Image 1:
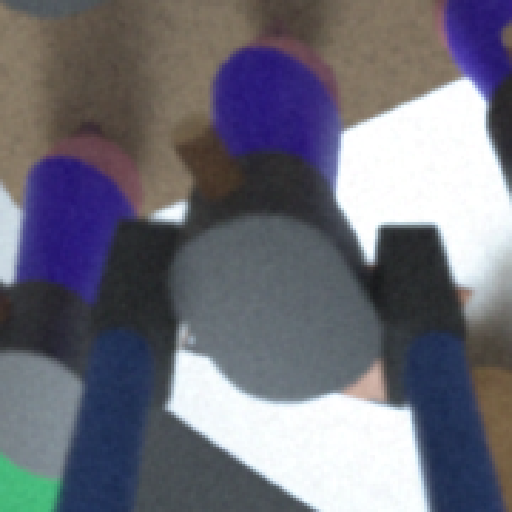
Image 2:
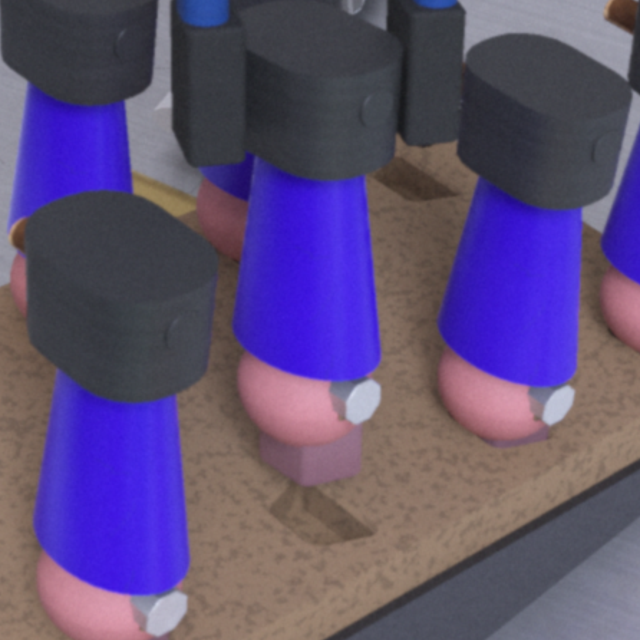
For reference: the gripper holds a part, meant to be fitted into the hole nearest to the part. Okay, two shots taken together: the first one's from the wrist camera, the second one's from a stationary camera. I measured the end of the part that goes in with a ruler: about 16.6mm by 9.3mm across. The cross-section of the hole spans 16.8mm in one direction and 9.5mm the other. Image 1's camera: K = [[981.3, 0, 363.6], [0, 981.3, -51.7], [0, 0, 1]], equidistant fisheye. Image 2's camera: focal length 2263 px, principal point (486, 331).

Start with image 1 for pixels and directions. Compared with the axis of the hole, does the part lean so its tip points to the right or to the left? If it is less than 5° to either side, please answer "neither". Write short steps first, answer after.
Tip at (278, 66)
50 mm back along its center line: (277, 220)
If it were straight, that would be at (292, 247)
The difference has a component of 13.0 px to the left
At about 8.13 px/mm, that's 13.0 / 8.13 = 1.6 mm
Its back end leans asin(1.6 / 50) = 2° that way, so its tip points to the right
Final answer: neither
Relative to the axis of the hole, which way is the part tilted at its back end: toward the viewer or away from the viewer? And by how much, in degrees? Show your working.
Tip at (278, 66)
50 mm back along its center line: (277, 220)
If it were straight, that would be at (292, 247)
The difference has a component of 26.3 px toward the viewer
At about 6.44 px/mm, that's 26.3 / 6.44 = 4.1 mm
Its back end leans asin(4.1 / 50) = 5° that way, so its tip points away from the viewer
Final answer: 5° toward
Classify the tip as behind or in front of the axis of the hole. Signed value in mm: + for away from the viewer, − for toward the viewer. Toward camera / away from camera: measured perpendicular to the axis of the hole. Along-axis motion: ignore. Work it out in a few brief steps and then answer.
Image 1: tip at (278, 66), hole at (280, 85)
Image 2: tip at (303, 461), hole at (314, 512)
Let g be the gap along the axis, d the offset away from image 1's camera, and s the offset to the right in image 1
s ≈ -0.1 mm
In image 1 it looks -3.3 mm out along the axis: 0.47 g + 0.88 d = -3.3
In image 2 it looks 7.5 mm out along the axis: 0.76 g - 0.6 d + 0.25 s = 7.5
Solving: g = 4.9 mm, d = -6.4 mm
Final answer: -6.4
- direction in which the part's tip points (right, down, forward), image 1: [-0.08, -0.27, 0.96]
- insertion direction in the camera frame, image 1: [-0.11, -0.34, 0.93]
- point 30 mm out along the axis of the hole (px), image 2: (331, 352)
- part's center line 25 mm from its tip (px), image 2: (306, 320)
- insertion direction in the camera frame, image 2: [-0.12, 0.81, 0.58]
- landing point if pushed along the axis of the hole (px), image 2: (300, 486)
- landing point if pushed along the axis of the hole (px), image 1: (277, 53)
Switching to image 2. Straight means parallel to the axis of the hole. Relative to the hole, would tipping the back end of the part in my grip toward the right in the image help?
Yes
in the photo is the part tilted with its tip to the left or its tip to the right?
right
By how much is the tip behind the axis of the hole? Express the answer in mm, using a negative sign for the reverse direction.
5.8
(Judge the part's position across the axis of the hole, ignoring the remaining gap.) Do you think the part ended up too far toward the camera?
No
